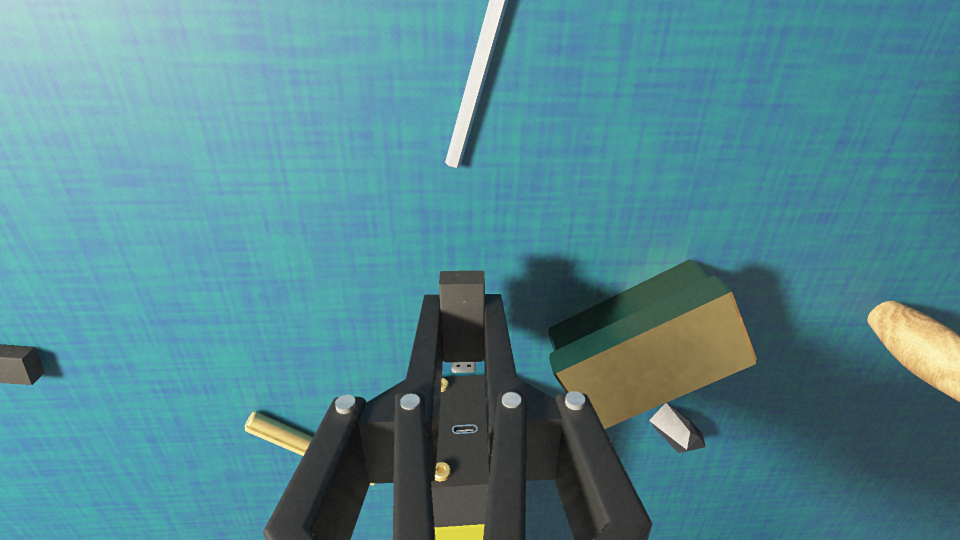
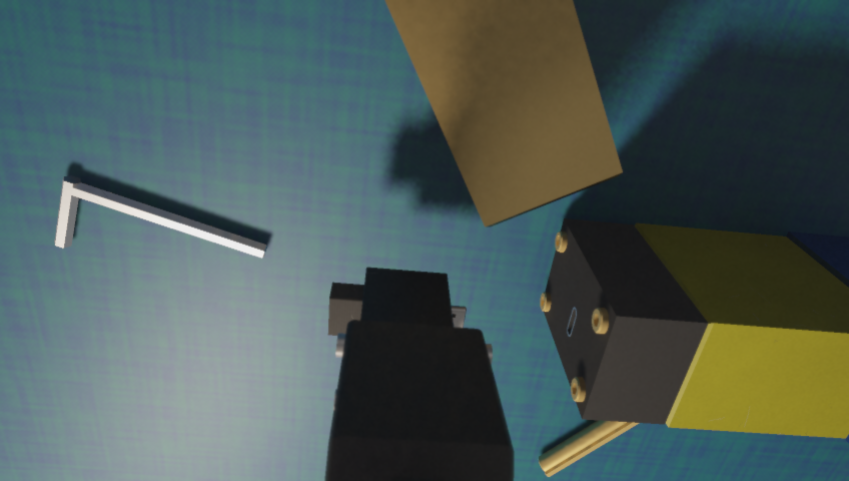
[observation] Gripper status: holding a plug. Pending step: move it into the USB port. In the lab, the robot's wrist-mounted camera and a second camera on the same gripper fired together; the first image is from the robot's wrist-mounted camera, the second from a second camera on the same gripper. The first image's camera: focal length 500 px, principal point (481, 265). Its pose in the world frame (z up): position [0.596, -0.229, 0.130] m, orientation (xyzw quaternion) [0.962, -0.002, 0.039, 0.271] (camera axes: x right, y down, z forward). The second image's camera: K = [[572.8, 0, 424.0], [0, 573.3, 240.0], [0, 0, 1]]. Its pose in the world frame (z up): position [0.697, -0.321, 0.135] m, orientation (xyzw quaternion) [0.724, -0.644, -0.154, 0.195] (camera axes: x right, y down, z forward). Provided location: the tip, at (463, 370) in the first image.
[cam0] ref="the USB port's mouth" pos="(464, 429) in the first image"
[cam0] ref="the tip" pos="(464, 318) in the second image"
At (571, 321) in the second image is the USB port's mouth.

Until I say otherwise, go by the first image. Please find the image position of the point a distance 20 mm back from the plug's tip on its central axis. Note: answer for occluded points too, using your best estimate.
(462, 324)
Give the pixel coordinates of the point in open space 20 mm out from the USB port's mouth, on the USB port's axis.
(464, 391)
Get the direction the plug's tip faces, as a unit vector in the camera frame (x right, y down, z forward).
[-0.01, 0.85, 0.52]
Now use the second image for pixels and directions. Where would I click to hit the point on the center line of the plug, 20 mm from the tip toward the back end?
(394, 313)
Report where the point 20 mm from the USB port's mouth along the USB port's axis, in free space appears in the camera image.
(504, 316)
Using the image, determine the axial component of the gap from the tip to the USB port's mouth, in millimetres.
32.2
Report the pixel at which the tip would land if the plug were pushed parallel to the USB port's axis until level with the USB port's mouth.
(574, 327)
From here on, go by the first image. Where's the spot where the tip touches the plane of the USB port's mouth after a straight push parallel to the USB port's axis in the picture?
(465, 434)
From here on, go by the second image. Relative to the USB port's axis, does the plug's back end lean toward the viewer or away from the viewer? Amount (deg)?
0.0°
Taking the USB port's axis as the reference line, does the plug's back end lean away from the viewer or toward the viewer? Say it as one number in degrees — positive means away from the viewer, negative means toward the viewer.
0.0
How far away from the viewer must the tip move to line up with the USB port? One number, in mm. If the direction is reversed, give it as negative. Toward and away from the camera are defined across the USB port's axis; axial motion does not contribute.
2.0
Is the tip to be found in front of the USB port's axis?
yes
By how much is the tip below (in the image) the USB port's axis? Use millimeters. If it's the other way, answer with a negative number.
1.5
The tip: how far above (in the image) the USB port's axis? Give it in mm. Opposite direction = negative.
-1.5
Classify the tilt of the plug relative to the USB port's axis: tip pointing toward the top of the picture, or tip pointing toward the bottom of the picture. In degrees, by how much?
0.0°
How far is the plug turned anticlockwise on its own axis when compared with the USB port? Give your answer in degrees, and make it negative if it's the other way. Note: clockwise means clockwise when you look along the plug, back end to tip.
-2.9
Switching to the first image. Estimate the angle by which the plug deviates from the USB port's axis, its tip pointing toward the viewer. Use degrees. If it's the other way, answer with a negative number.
0.0
